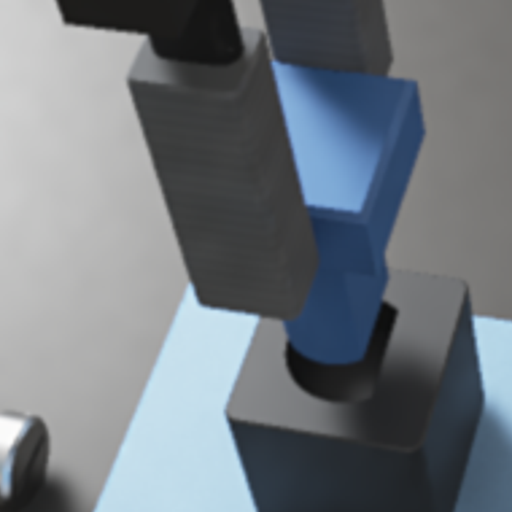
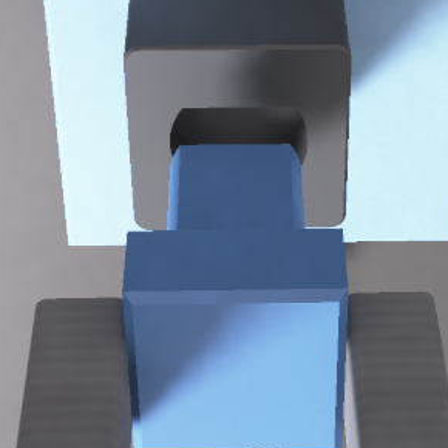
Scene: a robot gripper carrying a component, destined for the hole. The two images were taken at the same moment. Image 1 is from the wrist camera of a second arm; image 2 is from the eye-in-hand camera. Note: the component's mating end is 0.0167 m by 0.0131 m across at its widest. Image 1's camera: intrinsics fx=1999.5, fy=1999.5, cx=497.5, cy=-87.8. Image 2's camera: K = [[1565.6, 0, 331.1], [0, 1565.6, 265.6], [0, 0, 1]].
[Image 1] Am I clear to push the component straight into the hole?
Yes. It's lined up and straight, so slide it straight in.
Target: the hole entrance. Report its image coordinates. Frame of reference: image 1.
(348, 347)
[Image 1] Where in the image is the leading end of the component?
(343, 315)
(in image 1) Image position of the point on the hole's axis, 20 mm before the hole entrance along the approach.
(328, 261)
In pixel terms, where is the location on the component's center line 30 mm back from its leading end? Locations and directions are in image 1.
(312, 178)
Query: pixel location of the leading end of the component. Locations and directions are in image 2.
(235, 172)
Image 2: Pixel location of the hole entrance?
(239, 142)
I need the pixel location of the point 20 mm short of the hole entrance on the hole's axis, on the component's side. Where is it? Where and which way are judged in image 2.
(240, 235)
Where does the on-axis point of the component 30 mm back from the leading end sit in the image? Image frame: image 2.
(236, 325)
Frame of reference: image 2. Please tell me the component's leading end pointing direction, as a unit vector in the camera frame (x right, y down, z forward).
[-0.05, -0.62, 0.78]
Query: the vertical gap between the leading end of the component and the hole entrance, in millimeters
7.0 mm
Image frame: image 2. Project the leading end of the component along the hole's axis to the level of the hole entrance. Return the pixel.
(235, 141)
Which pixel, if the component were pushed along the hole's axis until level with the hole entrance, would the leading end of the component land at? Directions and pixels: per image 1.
(350, 344)
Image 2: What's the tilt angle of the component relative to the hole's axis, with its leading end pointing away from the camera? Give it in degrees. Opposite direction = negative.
0
